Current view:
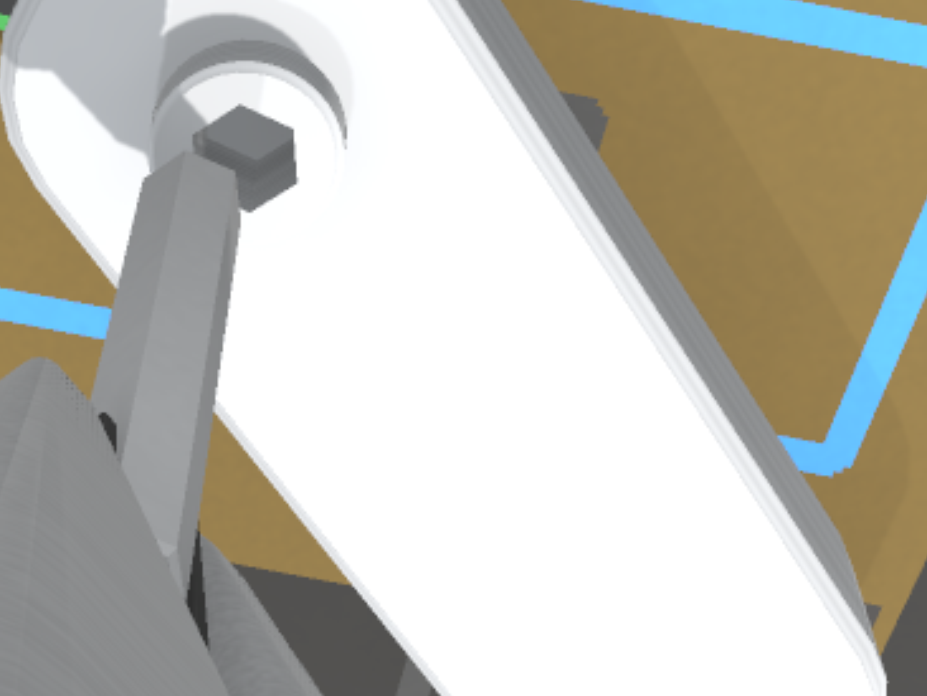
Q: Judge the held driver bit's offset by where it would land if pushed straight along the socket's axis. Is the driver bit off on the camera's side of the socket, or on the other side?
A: the other side

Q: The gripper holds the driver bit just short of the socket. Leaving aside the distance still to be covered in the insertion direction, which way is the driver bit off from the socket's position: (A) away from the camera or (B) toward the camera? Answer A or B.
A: A

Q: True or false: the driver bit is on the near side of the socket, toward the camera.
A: False

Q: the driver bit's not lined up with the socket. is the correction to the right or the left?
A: to the right
